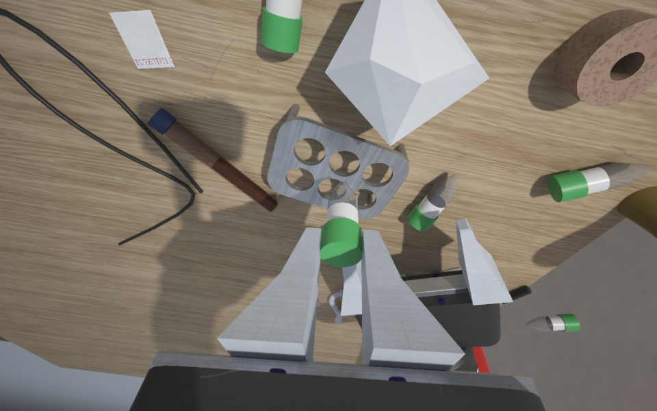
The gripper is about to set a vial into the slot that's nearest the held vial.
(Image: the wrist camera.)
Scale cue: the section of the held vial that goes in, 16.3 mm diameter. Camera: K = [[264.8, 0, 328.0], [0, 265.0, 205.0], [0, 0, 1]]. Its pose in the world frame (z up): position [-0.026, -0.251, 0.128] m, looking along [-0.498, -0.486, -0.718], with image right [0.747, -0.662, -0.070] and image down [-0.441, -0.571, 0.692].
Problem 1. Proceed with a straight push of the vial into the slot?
Yes. It's lined up and straight, so guide it straight in.
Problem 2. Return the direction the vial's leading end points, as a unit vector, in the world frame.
[-0.01, 0.00, -1.00]
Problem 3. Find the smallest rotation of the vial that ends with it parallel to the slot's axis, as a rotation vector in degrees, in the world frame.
[0, 0, 0]
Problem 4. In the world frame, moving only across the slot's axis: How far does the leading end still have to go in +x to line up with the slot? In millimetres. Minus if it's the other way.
0.5
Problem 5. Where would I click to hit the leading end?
[343, 183]
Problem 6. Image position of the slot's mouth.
[344, 164]
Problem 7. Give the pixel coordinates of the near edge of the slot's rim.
[345, 150]
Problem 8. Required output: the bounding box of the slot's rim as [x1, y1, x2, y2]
[328, 150, 360, 176]
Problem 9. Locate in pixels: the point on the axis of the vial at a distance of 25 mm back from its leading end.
[342, 213]
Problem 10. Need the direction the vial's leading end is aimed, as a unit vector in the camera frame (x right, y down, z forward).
[0.06, -0.69, 0.72]
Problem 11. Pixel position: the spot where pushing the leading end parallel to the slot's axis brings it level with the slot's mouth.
[344, 165]
